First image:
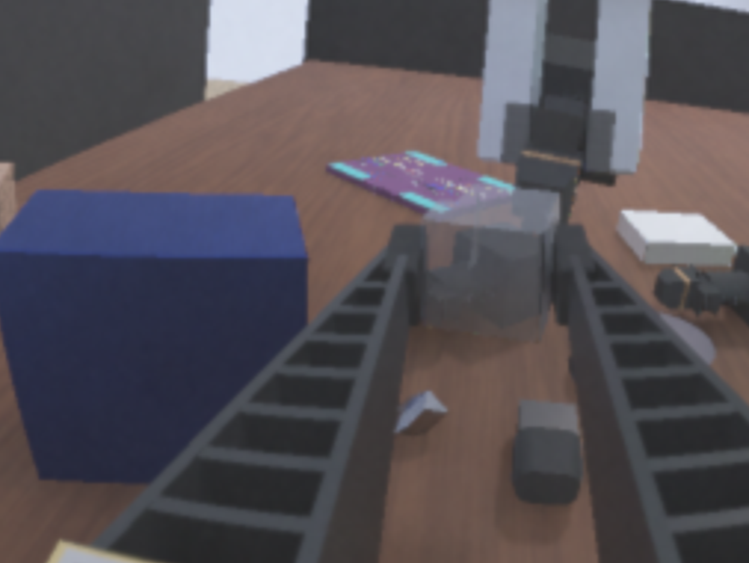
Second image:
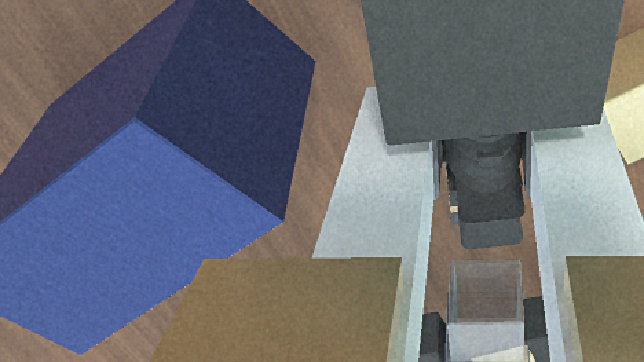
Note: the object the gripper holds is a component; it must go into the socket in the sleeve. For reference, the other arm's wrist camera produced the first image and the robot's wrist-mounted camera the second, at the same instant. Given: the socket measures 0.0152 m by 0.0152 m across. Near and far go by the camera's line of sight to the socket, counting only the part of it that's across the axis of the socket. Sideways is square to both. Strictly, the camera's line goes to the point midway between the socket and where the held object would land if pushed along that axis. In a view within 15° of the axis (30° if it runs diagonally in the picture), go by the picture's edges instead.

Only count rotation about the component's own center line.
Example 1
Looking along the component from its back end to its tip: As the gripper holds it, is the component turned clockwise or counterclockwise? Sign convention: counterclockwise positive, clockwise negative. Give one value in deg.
6

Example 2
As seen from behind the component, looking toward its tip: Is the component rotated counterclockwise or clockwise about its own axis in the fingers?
Counterclockwise
